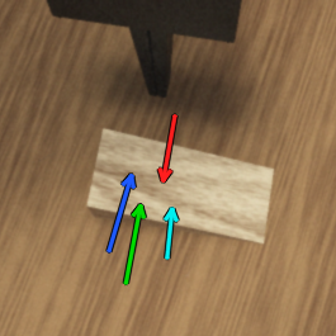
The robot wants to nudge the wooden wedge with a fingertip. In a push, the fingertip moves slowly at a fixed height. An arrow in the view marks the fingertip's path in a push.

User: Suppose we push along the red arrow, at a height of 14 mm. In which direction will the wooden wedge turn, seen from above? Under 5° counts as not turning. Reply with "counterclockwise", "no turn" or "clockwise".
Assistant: no turn
